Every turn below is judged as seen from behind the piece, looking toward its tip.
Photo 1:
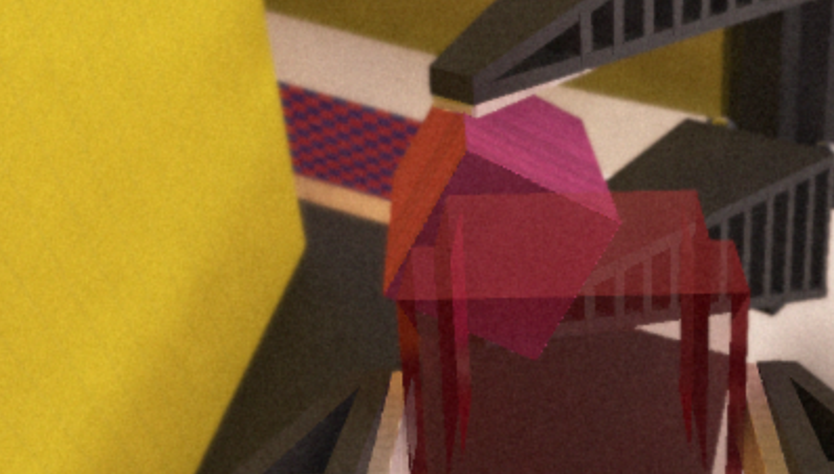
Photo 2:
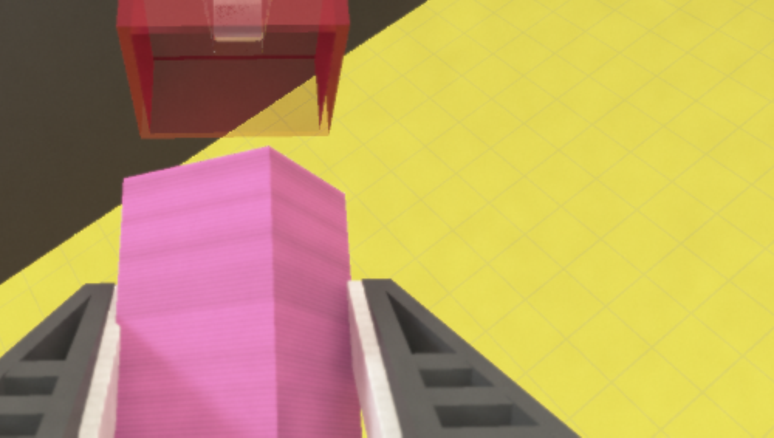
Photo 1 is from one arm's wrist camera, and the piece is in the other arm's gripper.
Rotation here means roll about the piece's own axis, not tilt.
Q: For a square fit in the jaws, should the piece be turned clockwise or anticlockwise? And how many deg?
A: 31 degrees clockwise
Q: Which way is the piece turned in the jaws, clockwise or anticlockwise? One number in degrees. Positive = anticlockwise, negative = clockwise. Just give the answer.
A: 31
